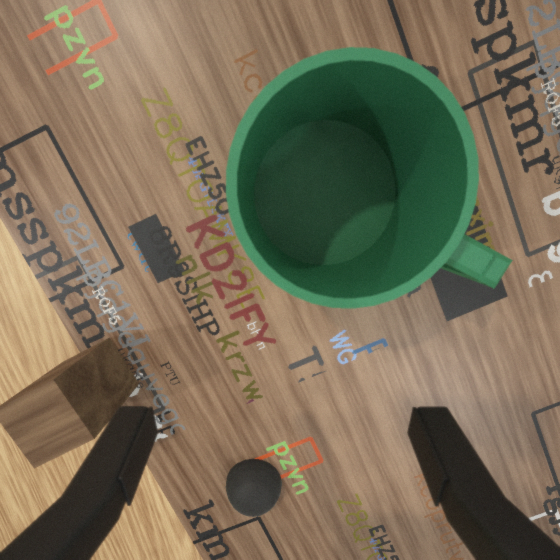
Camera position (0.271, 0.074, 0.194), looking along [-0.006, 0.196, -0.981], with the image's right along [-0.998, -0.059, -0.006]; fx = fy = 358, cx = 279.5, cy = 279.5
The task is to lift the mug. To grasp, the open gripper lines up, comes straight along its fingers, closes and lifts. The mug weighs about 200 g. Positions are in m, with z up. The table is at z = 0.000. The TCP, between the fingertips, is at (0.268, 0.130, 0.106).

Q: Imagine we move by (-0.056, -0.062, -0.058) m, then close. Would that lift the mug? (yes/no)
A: yes

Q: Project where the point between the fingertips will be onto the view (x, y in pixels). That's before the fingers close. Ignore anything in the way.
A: (432, 201)

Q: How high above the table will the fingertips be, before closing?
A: 0.048 m

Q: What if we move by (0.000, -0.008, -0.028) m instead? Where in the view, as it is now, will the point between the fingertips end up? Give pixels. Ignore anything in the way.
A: (284, 353)

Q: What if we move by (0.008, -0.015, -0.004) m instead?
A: (258, 360)

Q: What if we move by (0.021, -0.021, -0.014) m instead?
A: (217, 325)

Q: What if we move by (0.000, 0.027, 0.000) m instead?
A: (276, 506)

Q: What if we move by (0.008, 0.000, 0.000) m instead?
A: (252, 418)

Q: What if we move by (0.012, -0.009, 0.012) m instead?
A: (231, 410)

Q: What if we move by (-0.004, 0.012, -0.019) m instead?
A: (293, 421)

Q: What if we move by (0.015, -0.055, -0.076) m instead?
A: (257, 209)
